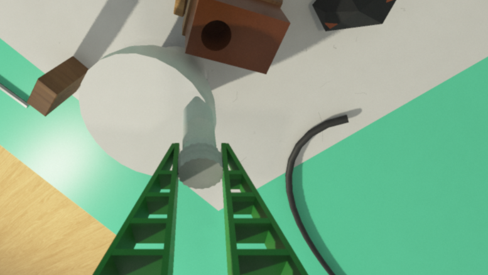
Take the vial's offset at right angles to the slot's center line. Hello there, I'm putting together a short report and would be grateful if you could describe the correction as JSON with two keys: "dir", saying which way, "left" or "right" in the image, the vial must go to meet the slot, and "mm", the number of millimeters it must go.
{"dir": "right", "mm": 13.7}
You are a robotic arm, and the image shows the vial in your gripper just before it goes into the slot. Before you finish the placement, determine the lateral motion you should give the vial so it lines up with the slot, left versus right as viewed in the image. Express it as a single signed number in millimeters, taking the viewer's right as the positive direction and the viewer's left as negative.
+13.7 mm
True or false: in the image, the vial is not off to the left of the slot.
False
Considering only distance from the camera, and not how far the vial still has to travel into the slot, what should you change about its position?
Move it closer to the camera
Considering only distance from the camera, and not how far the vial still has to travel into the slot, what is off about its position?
It is too far from the camera
